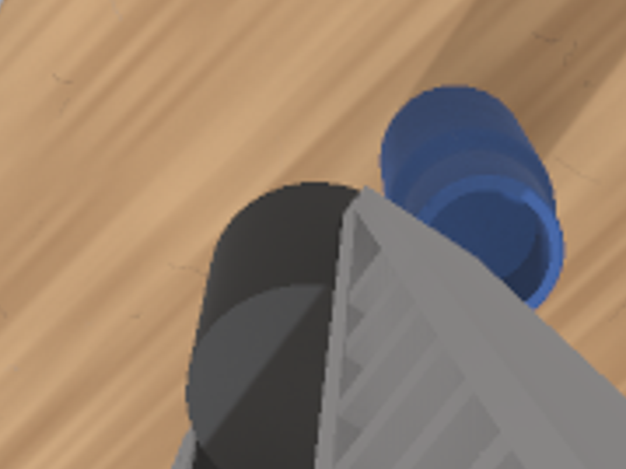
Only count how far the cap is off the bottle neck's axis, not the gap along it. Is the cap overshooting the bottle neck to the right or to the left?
left
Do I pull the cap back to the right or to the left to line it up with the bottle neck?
right
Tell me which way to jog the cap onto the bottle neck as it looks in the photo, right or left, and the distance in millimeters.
Right, 21.1 millimeters
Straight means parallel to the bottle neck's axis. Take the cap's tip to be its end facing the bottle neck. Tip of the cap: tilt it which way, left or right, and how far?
2° to the left
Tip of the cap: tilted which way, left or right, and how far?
2° to the right
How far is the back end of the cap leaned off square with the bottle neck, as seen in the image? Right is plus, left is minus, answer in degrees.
-2°
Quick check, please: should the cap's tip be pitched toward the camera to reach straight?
No
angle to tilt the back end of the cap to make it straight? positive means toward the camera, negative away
+7°
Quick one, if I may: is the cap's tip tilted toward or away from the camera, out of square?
Toward
